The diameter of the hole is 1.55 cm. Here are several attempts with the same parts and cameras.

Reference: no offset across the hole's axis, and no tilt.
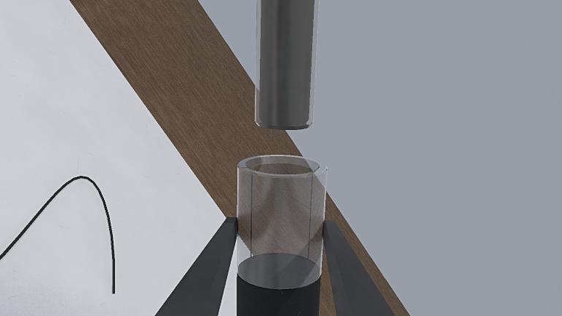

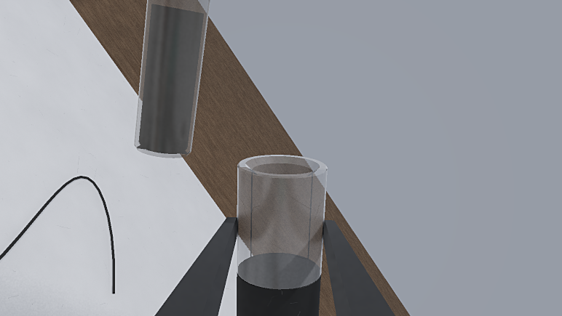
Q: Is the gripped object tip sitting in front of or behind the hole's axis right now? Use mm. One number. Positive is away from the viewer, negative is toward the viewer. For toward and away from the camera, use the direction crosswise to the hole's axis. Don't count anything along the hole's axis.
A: 7
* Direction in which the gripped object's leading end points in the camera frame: [-0.18, 0.94, 0.30]

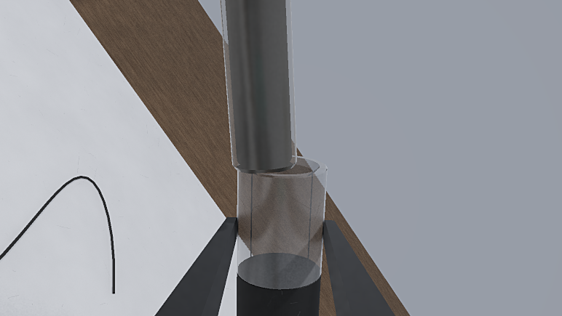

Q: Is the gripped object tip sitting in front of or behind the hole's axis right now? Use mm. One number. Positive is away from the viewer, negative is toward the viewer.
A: -15
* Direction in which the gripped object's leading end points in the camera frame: [0.04, 0.95, 0.30]

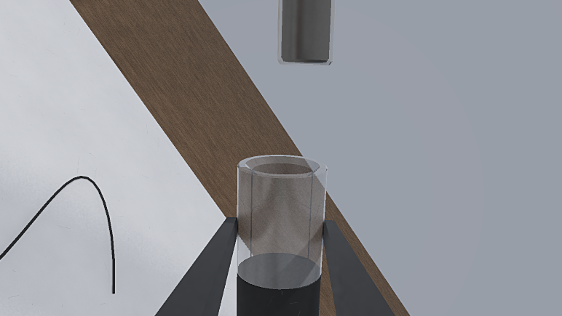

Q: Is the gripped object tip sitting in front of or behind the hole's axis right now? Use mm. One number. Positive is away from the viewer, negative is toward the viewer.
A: 10
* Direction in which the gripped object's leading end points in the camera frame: [-0.03, 0.98, 0.21]

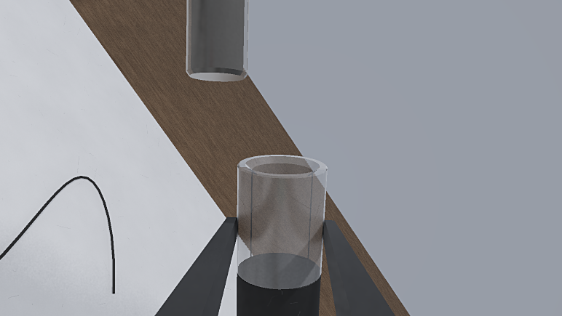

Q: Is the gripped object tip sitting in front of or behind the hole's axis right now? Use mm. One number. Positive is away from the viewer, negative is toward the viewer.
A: -1
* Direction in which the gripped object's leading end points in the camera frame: [-0.02, 1.00, 0.07]

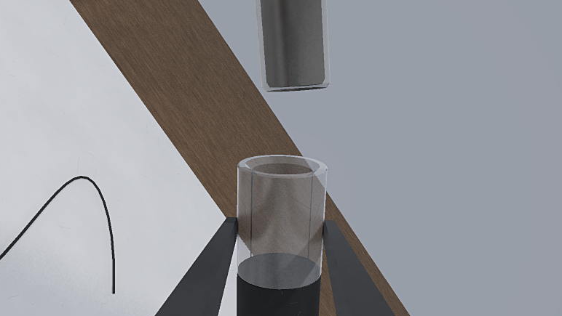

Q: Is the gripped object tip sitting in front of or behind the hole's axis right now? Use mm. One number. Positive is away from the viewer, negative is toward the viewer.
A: -16
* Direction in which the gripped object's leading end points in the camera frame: [0.07, 0.97, 0.24]
